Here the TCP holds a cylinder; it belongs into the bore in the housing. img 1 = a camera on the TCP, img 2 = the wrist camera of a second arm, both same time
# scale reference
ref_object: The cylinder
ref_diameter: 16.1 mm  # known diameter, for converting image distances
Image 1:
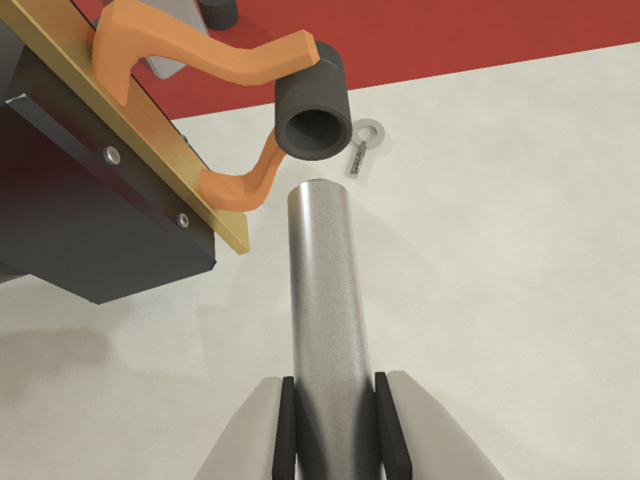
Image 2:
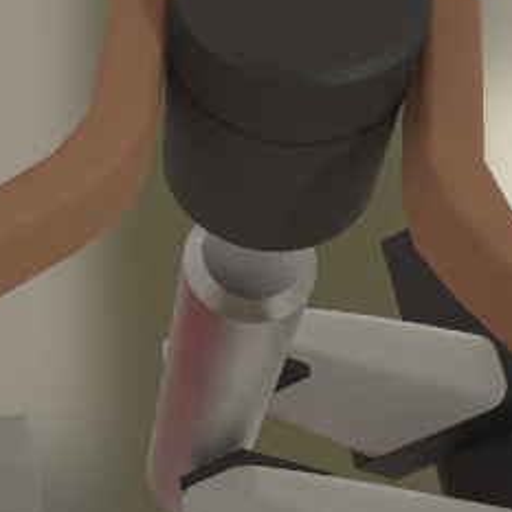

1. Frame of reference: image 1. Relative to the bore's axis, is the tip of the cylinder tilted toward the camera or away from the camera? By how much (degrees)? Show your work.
If it were straight, the cylinder would be seen about 53° from end-on
It's seen about 55° from end-on
Its tail end leans 55 - 53 = 2° away from the camera, so its tip points toward the camera
So: Toward, 2°

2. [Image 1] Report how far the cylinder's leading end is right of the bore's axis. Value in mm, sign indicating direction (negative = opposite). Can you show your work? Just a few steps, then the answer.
Tip at (317, 192), bore at (313, 135)
Gap along the axis ≈ 20.6 mm
Pushed straight in, it lands at (313, 135)
Its miss has a component of 0.1 px right
Scale that way ≈ 3.49 px/mm
Offset = 0.1 / 3.49 = 0.0 mm
So: 0.0

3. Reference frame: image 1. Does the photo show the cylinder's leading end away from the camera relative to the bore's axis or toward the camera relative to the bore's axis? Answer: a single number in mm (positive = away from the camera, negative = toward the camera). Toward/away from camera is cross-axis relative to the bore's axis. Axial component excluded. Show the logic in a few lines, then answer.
Image 1: tip at (317, 192), bore at (313, 135)
Image 2: tip at (252, 252), bore at (269, 157)
Let g be the gap along the axis, d the offset away from image 1's camera, and s the offset to the right in image 1
s ≈ 0.0 mm
In image 1 it looks 14.5 mm out along the axis: 0.71 g + 0.71 d = 14.5
In image 2 it looks 0.1 mm across the axis (right is positive): -0.95 d - 0.32 s = 0.1
Solving: g = 20.5 mm, d = -0.1 mm
So: -0.1
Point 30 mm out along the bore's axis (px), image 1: (319, 223)
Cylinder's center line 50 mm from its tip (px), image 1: (334, 397)
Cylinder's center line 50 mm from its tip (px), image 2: (210, 408)
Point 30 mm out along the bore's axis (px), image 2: (245, 289)
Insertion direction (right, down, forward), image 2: [0.07, -0.64, -0.77]
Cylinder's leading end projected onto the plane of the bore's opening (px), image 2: (270, 157)

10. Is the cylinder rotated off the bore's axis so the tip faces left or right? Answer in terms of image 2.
Right

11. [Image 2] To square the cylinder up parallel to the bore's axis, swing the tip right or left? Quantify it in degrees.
Left, 2°
